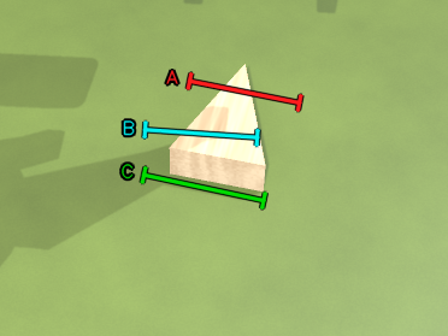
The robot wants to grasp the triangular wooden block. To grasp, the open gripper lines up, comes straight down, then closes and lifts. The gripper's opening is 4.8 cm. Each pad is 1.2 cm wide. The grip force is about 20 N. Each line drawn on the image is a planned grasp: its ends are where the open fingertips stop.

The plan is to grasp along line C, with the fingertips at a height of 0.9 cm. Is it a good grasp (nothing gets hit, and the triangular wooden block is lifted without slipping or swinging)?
No
